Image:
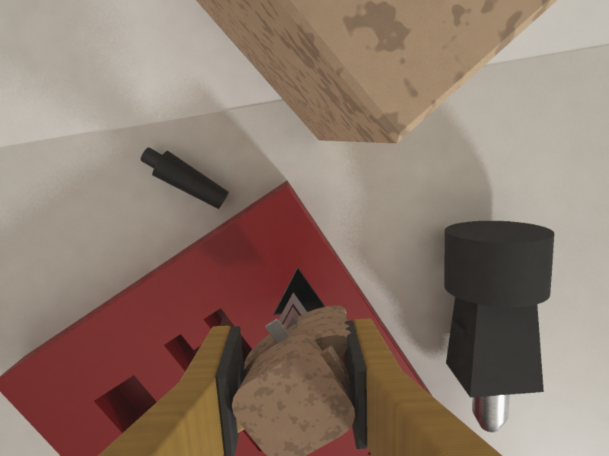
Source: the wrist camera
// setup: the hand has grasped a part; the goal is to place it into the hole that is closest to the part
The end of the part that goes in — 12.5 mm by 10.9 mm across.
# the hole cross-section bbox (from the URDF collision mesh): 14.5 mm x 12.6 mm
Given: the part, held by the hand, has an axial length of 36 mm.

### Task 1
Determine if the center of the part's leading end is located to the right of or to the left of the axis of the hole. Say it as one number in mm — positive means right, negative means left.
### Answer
-1.5
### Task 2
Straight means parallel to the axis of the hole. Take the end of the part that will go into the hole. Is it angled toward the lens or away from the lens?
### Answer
Toward the lens
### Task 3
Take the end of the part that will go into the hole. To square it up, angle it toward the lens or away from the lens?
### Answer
Away from the lens
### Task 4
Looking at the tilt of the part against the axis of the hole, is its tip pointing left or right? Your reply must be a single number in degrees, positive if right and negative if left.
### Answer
1
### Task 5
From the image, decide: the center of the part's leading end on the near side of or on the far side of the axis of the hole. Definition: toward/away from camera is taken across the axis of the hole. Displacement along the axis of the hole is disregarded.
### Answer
far side
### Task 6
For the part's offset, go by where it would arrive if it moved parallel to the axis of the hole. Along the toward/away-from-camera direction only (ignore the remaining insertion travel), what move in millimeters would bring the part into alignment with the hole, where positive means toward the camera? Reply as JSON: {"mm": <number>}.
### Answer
{"mm": 1.8}
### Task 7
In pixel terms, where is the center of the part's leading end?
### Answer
(294, 317)
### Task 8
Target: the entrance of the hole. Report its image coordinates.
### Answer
(299, 297)
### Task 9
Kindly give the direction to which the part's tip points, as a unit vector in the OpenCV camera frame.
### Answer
[-0.02, -0.25, 0.97]
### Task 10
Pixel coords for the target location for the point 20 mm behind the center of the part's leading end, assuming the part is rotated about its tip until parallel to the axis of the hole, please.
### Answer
(296, 357)
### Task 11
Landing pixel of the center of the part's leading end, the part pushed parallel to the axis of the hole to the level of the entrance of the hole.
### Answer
(294, 304)
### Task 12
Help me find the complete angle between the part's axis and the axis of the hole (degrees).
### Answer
3
